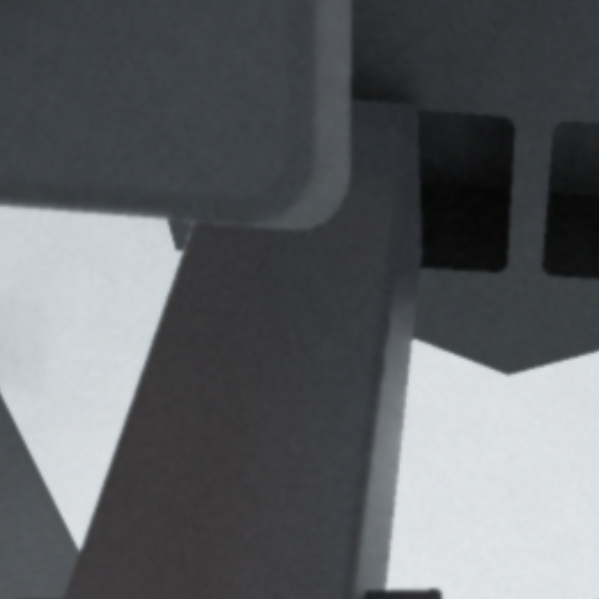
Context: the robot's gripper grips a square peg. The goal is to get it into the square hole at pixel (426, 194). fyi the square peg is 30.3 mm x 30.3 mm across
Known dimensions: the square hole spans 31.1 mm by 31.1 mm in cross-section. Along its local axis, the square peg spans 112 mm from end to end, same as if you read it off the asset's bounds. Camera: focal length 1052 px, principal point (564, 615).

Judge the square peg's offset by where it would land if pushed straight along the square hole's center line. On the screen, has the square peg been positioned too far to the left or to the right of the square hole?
It has been positioned too far to the left.
